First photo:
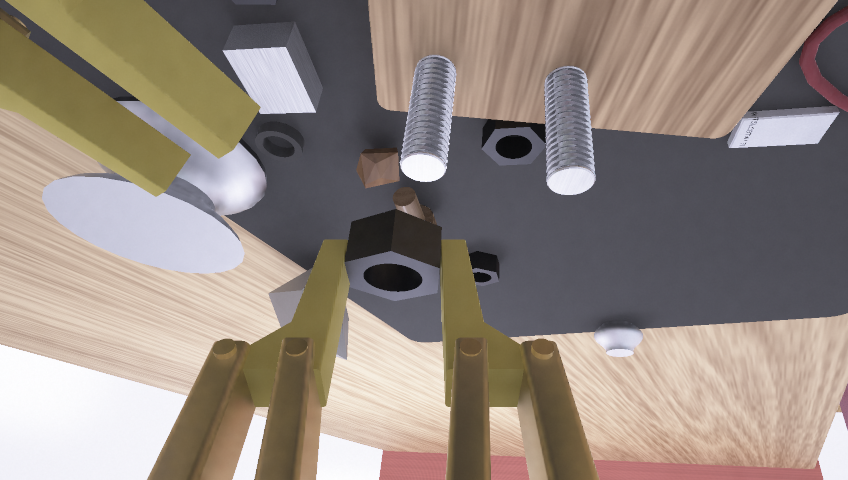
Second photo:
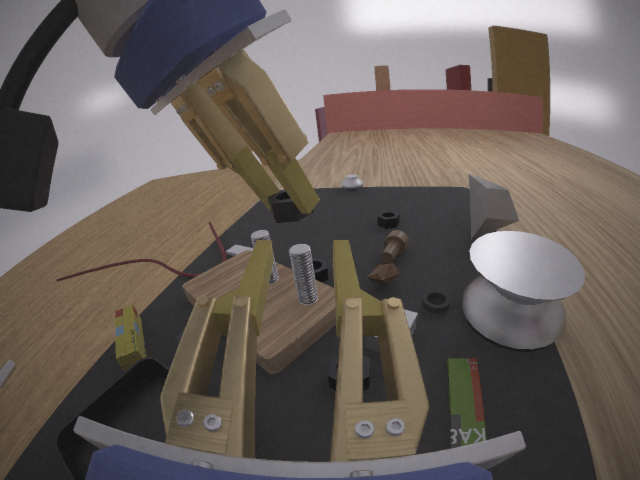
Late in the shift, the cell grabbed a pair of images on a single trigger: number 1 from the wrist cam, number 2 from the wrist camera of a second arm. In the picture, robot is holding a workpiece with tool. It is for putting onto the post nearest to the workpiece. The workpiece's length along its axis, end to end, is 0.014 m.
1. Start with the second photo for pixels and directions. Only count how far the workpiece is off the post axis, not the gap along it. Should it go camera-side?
No.
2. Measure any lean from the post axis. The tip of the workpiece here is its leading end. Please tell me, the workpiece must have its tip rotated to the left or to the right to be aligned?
To the left.
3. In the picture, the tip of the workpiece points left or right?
right
